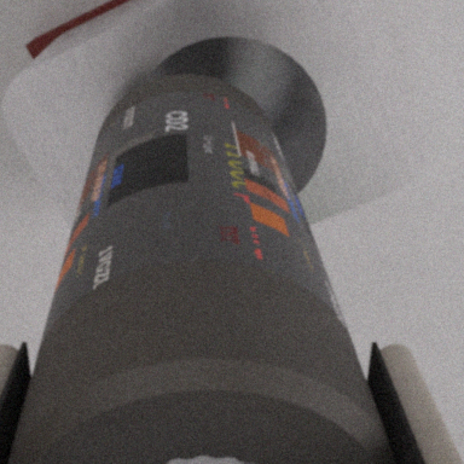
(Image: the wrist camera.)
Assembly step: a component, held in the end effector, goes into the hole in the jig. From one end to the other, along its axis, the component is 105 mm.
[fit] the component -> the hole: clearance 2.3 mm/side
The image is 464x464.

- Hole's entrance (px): [228, 135]
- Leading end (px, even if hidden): [186, 159]
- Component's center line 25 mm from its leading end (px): [189, 211]
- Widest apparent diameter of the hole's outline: 197 px
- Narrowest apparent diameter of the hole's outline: 185 px
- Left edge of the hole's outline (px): [129, 138]
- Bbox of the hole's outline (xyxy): [129, 36, 326, 222]
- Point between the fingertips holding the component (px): [199, 393]
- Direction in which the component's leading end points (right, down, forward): [-0.04, -0.45, 0.89]
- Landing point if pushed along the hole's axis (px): [187, 151]

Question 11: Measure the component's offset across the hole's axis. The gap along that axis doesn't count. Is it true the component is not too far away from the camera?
No

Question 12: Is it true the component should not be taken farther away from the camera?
Yes

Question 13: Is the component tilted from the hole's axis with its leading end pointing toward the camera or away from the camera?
Toward

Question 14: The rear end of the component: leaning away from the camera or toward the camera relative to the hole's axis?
Away

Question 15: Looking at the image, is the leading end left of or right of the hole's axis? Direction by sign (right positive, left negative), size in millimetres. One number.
-10.2
